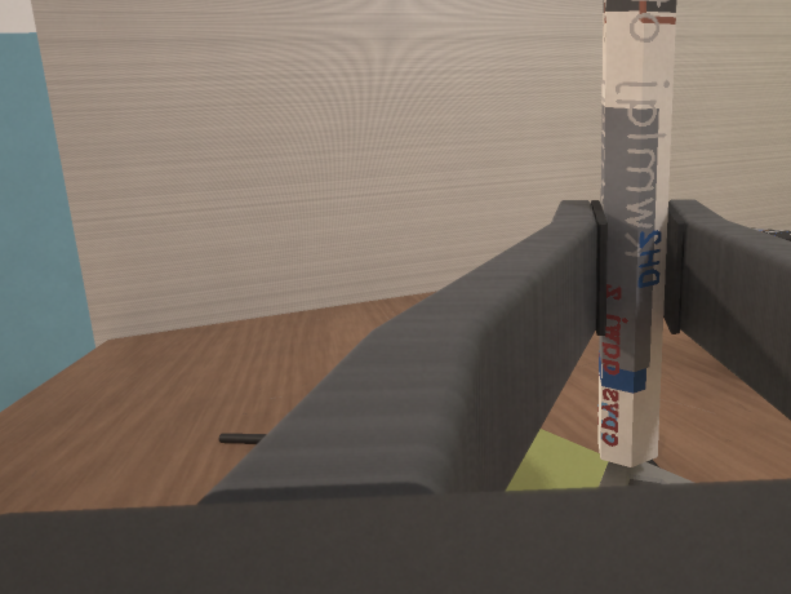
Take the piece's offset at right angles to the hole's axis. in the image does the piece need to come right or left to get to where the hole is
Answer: right
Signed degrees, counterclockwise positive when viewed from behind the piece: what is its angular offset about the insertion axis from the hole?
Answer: +16.0
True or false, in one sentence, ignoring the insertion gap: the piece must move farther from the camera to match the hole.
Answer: False, it must not move farther from the camera.
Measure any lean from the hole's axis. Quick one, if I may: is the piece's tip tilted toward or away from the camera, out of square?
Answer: Away
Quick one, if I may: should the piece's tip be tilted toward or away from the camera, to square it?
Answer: Toward
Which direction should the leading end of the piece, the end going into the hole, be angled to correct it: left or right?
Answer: left
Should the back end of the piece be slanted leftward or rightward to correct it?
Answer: It should be slanted rightward.
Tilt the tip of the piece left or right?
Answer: Left
